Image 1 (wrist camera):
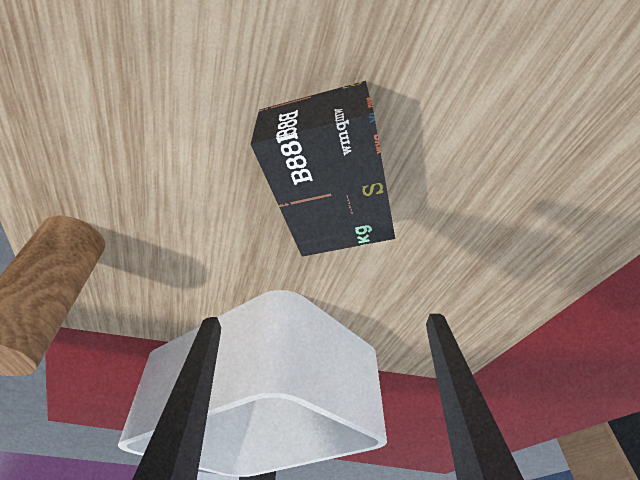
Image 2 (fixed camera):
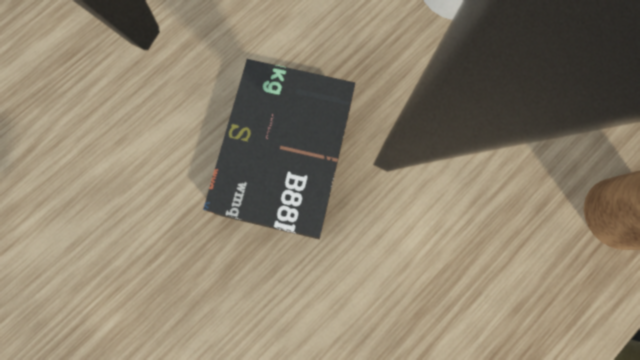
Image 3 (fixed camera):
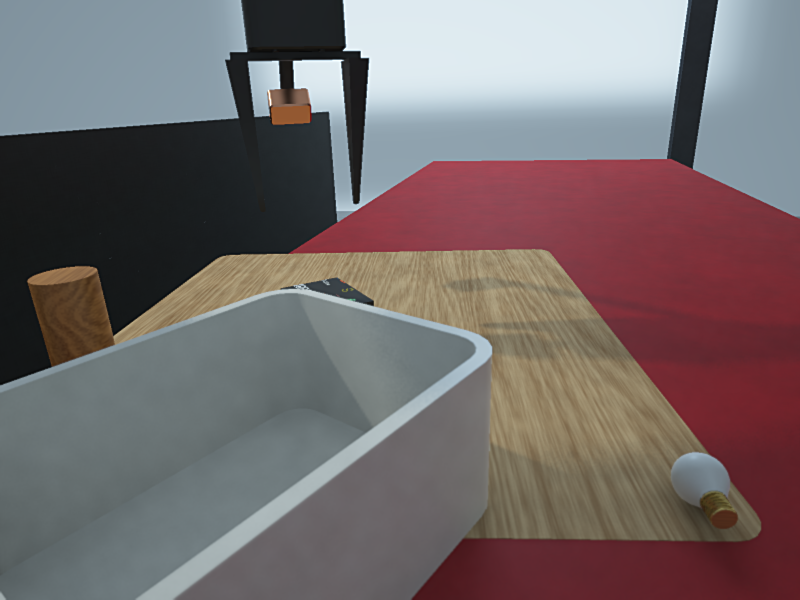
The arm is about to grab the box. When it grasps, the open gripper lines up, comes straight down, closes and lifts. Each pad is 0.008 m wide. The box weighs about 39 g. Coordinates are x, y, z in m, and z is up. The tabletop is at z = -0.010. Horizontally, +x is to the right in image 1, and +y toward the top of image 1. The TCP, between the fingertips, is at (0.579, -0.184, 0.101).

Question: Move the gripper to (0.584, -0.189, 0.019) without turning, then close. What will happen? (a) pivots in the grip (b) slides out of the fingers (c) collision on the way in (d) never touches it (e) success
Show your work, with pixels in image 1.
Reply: Open fingertips: (261, 191) and (401, 189)
Their height above the table: 0.029 m
Way in: clear.
The fingers overlap it by 0.006 m from their tips.
Width at the pads: 0.060 m
Once gripped, the pads press on it about 15° from head-on.
Weight: about 39 g
Center of mass: (330, 177), 0.001 m horizontally from the middle of where it's gripped
The pads can hold that.
Answer: e
